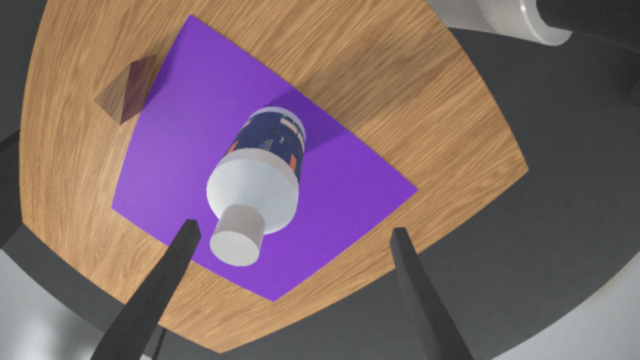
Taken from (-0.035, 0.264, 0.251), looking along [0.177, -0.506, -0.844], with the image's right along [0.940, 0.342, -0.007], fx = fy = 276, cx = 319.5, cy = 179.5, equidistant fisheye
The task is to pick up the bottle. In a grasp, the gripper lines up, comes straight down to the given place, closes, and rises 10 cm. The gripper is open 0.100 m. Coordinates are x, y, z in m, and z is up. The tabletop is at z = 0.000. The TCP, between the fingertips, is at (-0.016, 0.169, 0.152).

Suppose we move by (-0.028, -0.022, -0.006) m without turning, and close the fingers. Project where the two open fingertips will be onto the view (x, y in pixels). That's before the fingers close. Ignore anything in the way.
(159, 232) and (324, 243)

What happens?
It's held firmly, and lifts cleanly.

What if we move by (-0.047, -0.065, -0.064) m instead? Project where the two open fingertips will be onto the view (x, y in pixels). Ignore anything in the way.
(170, 214) and (282, 221)

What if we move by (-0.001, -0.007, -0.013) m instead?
(205, 221) and (379, 227)
